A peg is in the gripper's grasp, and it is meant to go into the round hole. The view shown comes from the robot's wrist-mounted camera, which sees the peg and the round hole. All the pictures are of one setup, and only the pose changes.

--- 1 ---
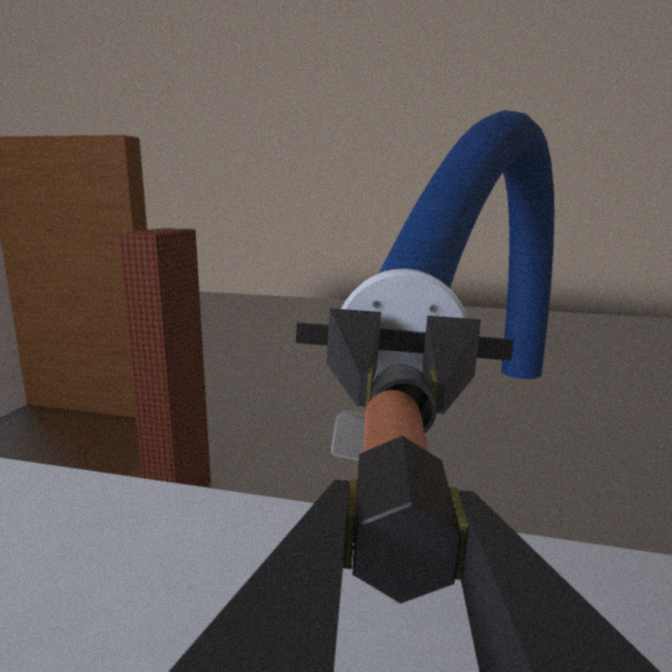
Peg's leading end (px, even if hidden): (392,413)
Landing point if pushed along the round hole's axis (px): (392,412)

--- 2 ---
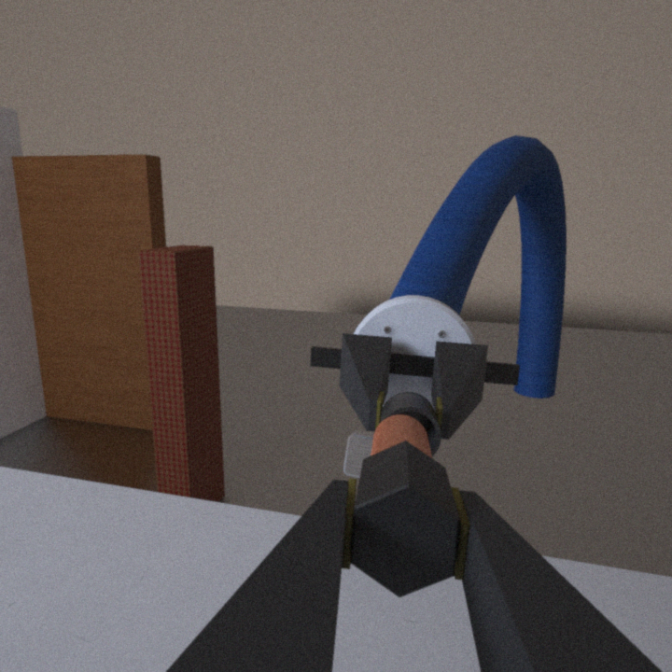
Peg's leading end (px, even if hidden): (400,439)
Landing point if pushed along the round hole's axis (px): (399,428)

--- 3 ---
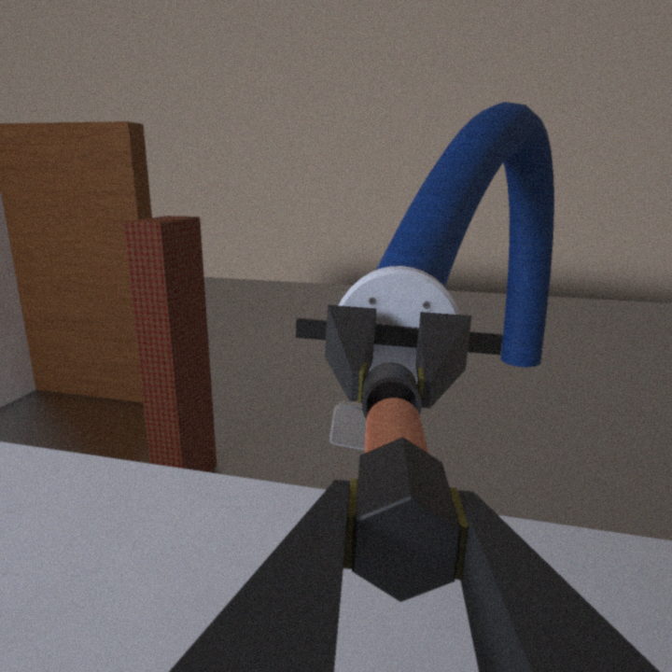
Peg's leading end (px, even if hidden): (393,421)
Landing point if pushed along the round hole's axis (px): (391,405)

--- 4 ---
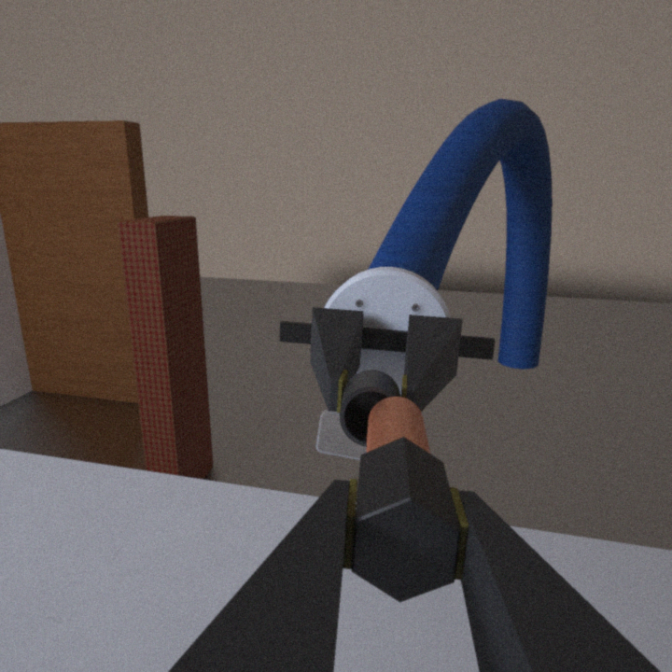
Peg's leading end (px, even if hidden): (395,420)
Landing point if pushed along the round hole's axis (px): (395,418)

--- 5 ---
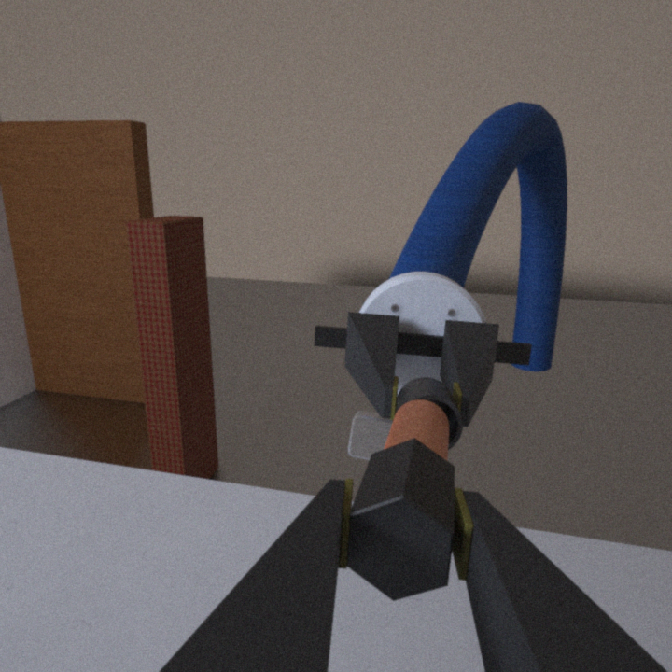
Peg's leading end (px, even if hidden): (421,424)
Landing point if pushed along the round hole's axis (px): (420,419)

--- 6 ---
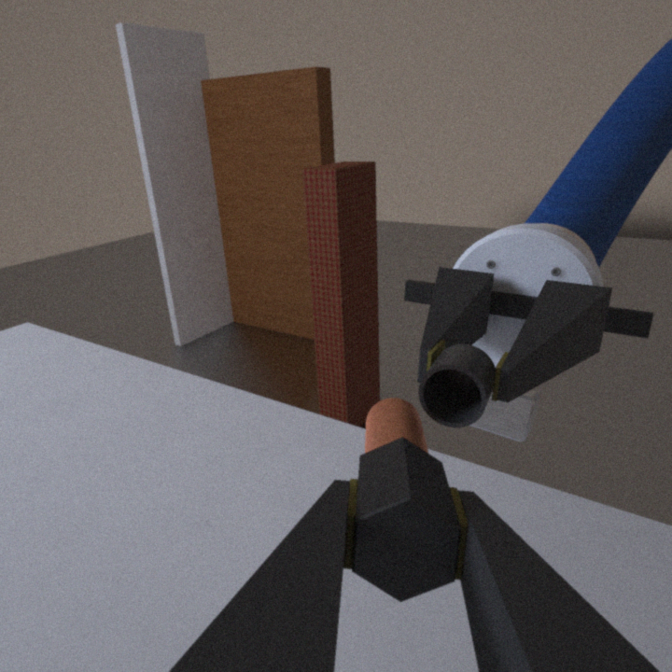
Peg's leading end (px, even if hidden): (393,421)
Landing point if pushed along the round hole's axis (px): (395,418)

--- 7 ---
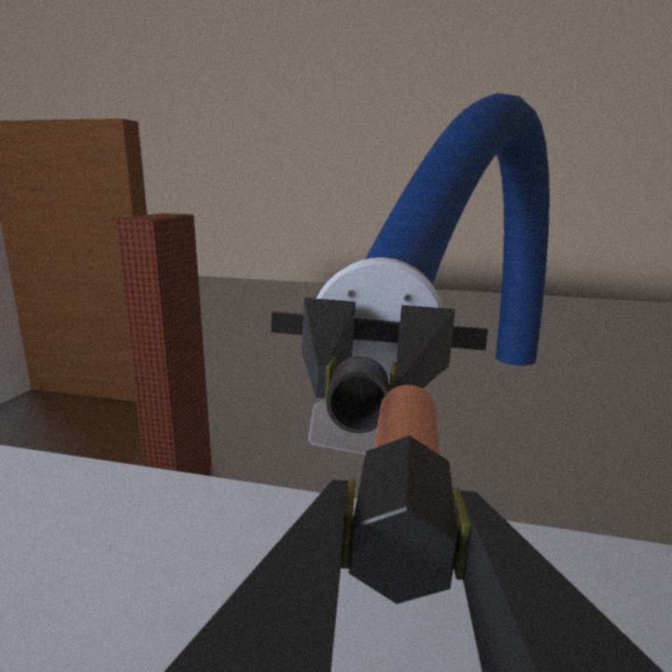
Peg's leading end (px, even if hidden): (408,408)
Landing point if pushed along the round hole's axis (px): (408,407)

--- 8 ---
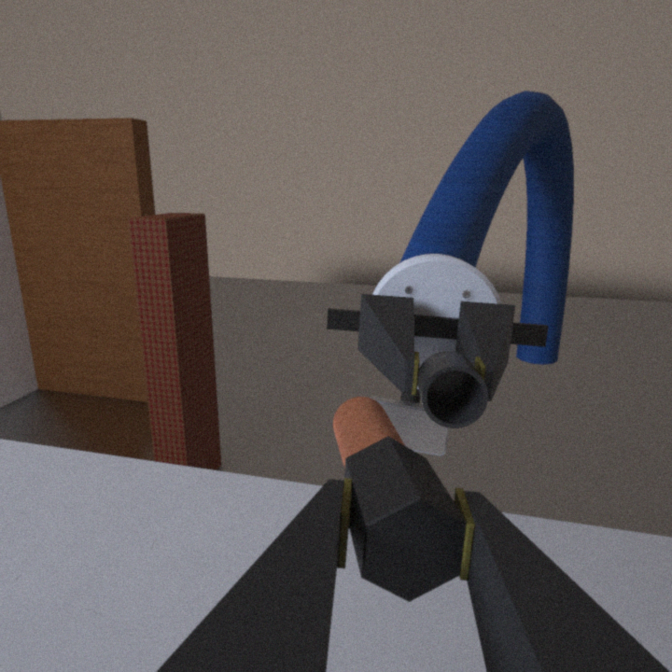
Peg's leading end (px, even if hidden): (359,420)
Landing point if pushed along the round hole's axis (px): (359,417)
